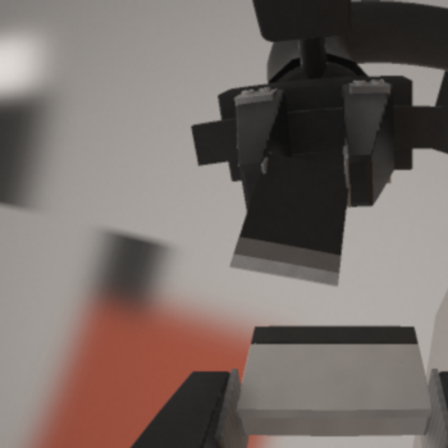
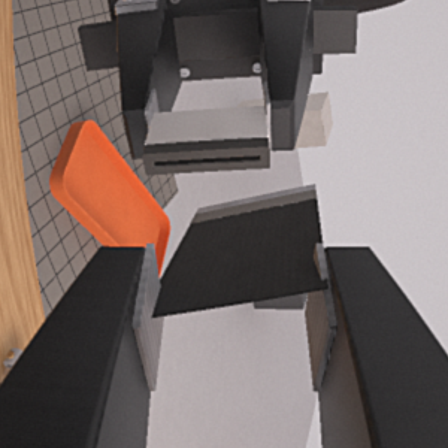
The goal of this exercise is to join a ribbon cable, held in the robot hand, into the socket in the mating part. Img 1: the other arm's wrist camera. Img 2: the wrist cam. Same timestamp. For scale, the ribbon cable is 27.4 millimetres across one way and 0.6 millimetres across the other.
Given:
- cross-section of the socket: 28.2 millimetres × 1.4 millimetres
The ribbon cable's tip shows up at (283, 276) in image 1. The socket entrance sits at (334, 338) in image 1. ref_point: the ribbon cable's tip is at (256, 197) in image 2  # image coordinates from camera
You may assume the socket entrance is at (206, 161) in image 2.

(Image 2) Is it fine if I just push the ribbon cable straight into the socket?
Not yet. Swing the ribbon cable's rear end 7 deg right and 20 deg farther from the camera, pivoting on its tip. Roll it 12 deg clockwise, as seen from its rear end. Shift the ribbon cable 12.3 mm left and 4.2 mm farther from the camera. Then push it straight in.
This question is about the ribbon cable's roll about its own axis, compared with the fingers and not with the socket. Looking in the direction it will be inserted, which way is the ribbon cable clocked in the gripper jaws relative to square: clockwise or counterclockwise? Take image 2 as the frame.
Counterclockwise
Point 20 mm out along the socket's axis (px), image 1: (334, 288)
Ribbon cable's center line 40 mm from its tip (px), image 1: (305, 176)
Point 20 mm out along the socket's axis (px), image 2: (202, 209)
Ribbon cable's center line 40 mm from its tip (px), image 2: (236, 278)
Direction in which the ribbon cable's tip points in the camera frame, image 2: [0.13, -0.36, 0.92]
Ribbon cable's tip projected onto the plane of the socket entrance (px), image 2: (253, 148)
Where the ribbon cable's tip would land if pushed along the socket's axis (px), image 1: (274, 327)
